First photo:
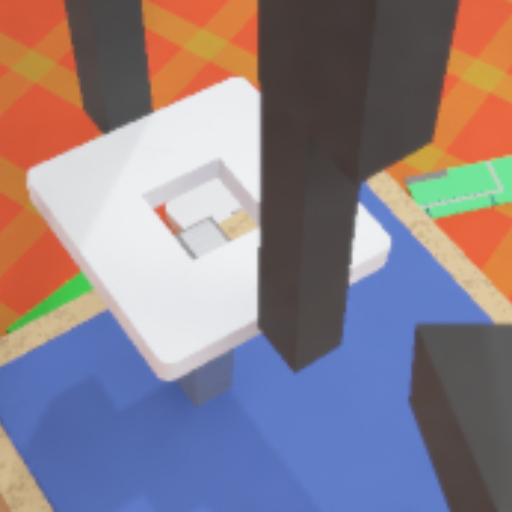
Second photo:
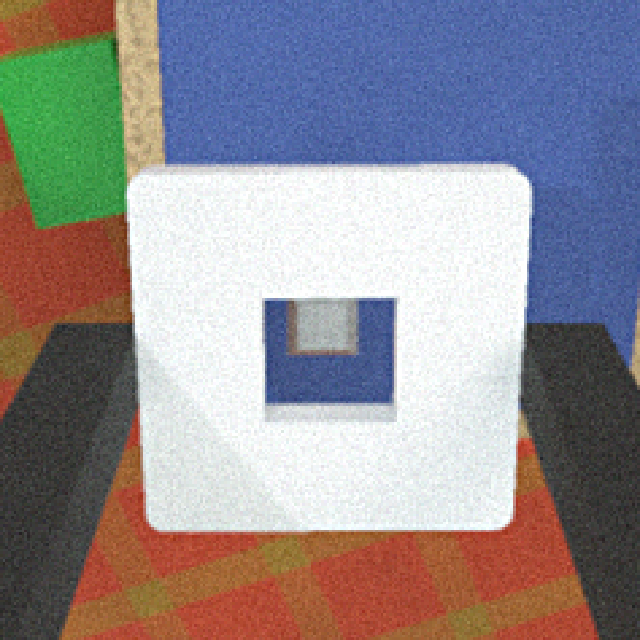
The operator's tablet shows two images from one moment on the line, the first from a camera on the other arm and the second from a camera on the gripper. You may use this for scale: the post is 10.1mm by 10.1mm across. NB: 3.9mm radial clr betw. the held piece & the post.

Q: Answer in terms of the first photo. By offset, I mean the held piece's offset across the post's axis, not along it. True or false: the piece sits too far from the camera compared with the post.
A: False

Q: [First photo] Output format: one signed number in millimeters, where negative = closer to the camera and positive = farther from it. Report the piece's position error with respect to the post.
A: -1.0

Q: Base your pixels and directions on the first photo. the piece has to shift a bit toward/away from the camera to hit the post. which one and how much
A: away, 1.0 mm

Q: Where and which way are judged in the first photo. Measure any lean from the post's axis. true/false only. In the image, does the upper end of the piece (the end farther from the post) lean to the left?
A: false

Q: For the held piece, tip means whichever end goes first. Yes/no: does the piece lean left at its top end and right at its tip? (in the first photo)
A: no
